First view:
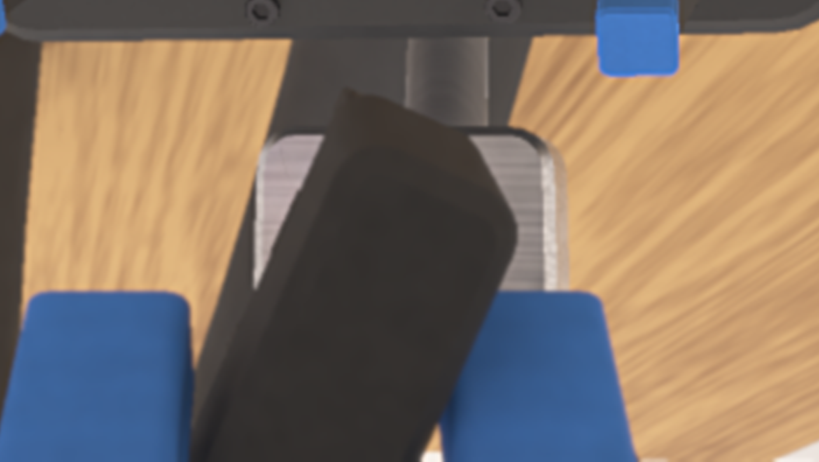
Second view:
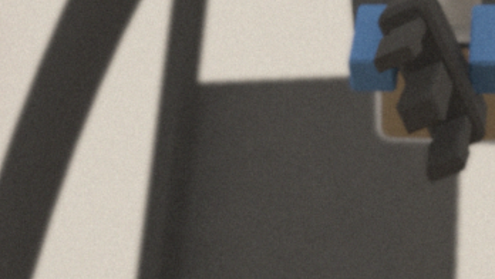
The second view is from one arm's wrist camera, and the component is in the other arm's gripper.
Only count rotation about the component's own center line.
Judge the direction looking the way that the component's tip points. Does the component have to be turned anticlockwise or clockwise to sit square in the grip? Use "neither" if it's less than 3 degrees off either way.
anticlockwise

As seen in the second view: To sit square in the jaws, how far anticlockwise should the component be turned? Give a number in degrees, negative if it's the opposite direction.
-24

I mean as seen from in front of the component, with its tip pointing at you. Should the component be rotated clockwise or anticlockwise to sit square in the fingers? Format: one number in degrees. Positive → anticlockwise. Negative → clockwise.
-24
